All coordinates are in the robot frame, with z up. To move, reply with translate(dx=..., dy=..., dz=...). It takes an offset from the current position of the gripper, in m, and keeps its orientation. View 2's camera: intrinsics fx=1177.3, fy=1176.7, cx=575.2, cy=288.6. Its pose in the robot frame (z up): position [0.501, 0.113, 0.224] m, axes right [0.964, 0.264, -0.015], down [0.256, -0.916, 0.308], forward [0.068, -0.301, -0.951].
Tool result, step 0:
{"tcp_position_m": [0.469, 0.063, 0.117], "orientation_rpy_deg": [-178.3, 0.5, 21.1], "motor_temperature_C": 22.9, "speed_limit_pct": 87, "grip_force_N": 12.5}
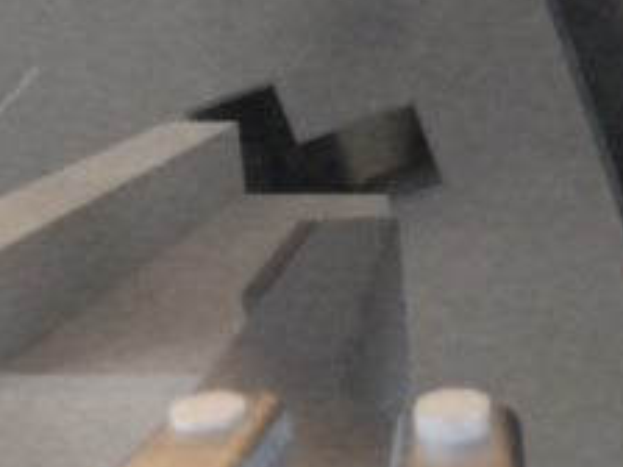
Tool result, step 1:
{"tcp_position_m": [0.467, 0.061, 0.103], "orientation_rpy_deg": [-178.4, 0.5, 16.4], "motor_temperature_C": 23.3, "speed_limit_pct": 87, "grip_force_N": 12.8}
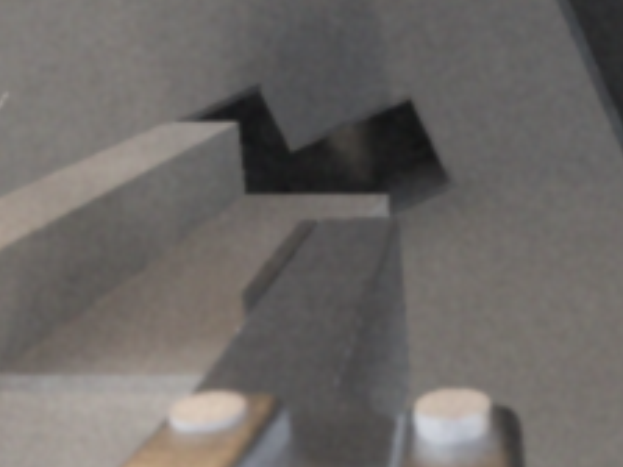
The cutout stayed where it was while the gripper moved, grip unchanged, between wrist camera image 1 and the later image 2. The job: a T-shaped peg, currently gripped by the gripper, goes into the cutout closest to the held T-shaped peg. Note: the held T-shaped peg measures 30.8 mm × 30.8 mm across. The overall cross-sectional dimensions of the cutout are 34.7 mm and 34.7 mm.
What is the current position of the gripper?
[0.467, 0.061, 0.103]

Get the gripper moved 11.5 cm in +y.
translate(dx=0.000, dy=0.115, dz=0.000)

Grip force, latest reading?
12.8 N
